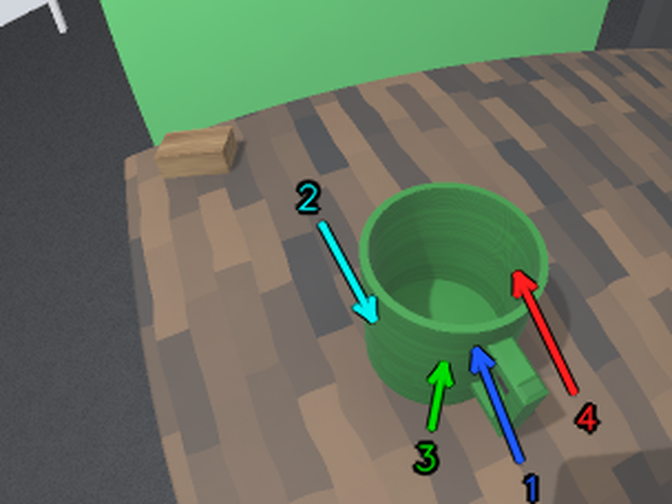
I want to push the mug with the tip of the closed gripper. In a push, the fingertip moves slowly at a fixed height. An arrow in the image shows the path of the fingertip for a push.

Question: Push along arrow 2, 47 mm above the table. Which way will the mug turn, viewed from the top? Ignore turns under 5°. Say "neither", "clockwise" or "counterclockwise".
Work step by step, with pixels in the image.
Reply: The push goes from (322, 224) to (372, 318).
In the image, it goes mostly down.
The center of mass is at (450, 315). Projected to the push's height, it's at (453, 299).
The push's line passes left of the center of mass.
Pushing down, left of the center of mass, turns it counterclockwise.
Answer: counterclockwise
